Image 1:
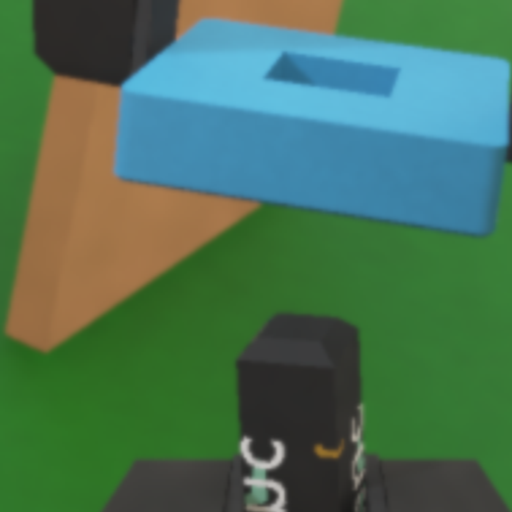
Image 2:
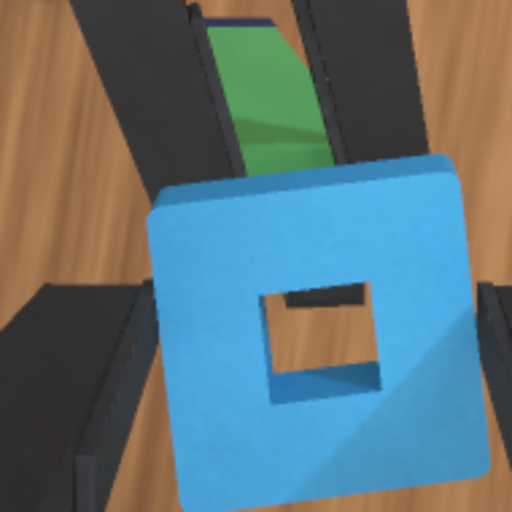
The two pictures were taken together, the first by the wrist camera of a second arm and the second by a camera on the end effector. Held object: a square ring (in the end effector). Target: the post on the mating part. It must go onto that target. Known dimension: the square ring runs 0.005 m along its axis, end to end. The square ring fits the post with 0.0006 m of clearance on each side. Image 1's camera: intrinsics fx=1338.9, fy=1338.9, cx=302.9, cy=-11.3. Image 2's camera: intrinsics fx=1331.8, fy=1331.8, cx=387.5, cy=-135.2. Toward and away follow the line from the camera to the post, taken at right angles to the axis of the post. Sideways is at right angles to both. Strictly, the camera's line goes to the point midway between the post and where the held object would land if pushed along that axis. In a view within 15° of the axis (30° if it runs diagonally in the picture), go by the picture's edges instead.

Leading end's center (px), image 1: (324, 154)
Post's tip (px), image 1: (298, 326)
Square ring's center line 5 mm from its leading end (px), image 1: (333, 80)
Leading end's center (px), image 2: (320, 315)
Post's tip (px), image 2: (329, 273)
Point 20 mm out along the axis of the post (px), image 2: (374, 368)
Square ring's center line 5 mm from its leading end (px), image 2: (320, 340)
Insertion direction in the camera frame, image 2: [-0.20, -0.04, 0.98]
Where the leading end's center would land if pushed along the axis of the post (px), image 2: (298, 261)
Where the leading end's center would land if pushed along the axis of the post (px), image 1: (332, 336)
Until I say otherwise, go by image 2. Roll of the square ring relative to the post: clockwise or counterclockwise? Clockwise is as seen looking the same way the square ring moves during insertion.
Counterclockwise
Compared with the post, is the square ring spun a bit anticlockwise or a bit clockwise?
anticlockwise
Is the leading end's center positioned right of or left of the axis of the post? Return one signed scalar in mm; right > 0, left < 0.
-2.0
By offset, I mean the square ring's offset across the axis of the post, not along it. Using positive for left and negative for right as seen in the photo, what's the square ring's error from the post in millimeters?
+2.0 mm
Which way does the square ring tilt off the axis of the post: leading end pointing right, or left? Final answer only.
Right
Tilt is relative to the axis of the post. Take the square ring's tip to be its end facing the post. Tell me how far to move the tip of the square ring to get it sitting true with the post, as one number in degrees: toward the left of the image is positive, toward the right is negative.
8°
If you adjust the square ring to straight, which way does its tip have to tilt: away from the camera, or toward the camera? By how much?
Toward the camera, 4 degrees
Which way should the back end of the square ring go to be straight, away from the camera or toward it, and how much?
Away from the camera, 4 degrees.
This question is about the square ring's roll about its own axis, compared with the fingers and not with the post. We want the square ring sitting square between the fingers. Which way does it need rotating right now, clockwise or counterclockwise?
It needs rotating clockwise, by 8°.
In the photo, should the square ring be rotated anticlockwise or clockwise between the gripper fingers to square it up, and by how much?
It should be rotated 8° clockwise between the fingers.
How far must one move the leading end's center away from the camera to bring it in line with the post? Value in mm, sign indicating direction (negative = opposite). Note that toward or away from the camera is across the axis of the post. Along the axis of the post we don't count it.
2.2
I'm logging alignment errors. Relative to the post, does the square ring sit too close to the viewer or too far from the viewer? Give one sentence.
It sits too close to the viewer.
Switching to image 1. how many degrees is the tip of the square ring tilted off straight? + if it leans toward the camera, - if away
-3°
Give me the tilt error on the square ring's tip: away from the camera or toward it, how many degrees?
Away from the camera, 3°
